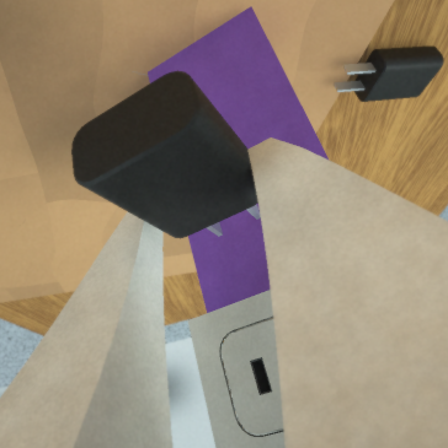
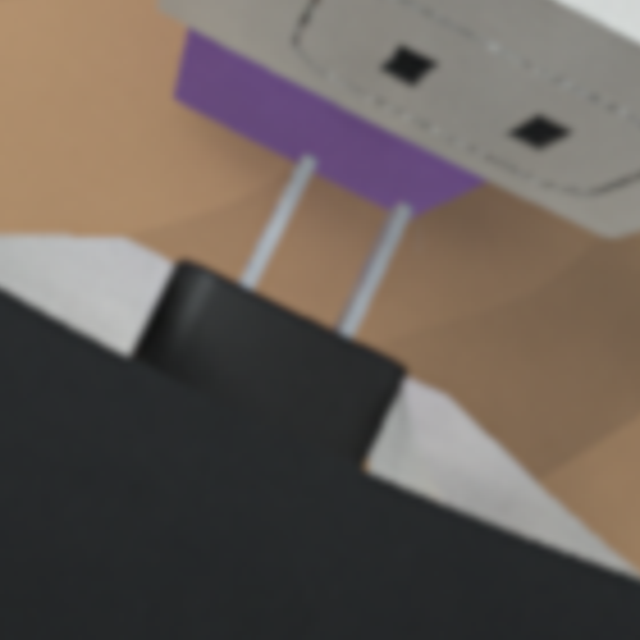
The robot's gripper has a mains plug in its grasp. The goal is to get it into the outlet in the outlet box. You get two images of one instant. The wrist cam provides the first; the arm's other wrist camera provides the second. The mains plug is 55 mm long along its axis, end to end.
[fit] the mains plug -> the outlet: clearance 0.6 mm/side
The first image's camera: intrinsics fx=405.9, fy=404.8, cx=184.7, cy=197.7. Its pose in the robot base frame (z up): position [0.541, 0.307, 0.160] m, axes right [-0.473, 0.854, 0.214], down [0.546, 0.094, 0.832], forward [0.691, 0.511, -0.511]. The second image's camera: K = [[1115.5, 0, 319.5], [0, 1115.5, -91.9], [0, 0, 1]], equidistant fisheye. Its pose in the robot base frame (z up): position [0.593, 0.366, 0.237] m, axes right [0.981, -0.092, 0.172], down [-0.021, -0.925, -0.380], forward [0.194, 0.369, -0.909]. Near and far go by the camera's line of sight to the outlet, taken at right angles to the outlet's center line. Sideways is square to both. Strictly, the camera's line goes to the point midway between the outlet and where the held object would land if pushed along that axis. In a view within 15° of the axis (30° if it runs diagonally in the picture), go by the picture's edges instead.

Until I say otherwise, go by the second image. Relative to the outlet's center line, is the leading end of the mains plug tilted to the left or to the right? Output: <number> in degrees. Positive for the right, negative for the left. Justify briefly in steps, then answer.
Leading end at (355, 183)
20 mm back along its center line: (282, 332)
If it were straight, that would be at (282, 332)
The difference has a component of 0.0 px to the right
At about 8.61 px/mm, that's 0.0 / 8.61 = 0.0 mm
Its tail end leans asin(0.0 / 20) = 0° that way
So: 0
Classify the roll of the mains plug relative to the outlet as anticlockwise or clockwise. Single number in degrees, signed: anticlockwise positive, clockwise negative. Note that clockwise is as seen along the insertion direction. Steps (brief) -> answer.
Across its leading end, its midline runs from (302, 157) to (407, 209)
Matched to the outlet, that would run from (302, 157) to (407, 209)
So it's rolled about 0°
So: 0
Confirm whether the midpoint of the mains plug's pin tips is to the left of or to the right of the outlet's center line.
left
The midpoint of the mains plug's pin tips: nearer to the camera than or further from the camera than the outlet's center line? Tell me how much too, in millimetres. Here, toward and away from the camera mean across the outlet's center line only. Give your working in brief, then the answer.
The second image: leading end at (355, 183), outlet at (473, 100)
The first image: leading end at (237, 218), outlet at (283, 368)
Let g be the gap along the axis, d the offset away from the second image's camera, and s the offset to the right in the second image
s ≈ -7.2 mm
In the second image it looks 14.9 mm out along the axis: 0.94 g + 0.33 d + 0.01 s = 14.9
In the first image it looks -40.6 mm across the axis (down is positive): -0.88 d + 0.47 s = -40.6
Solving: g = 1.1 mm, d = 42.3 mm
So: further, 42.3 mm
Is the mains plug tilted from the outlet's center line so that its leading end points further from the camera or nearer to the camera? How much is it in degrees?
0°
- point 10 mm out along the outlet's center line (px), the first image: (271, 367)
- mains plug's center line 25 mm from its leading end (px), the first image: (199, 186)
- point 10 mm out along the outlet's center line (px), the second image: (426, 205)
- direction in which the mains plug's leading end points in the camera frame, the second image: [0.43, -0.80, 0.42]
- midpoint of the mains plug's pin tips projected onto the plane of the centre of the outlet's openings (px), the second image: (359, 174)
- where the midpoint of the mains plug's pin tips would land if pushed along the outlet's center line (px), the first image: (238, 219)
